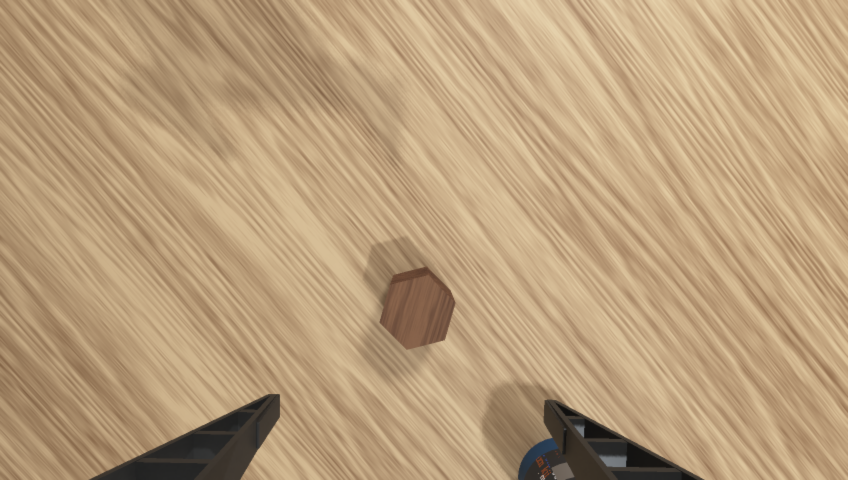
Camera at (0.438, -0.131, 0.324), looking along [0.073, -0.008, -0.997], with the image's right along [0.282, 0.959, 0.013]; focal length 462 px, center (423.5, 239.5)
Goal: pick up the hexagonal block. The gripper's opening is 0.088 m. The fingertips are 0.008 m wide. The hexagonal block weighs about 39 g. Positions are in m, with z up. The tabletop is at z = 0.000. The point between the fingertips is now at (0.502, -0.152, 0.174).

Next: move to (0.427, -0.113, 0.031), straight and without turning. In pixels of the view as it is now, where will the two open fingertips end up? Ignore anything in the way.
(370, 180) and (510, 184)

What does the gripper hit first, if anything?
Nothing
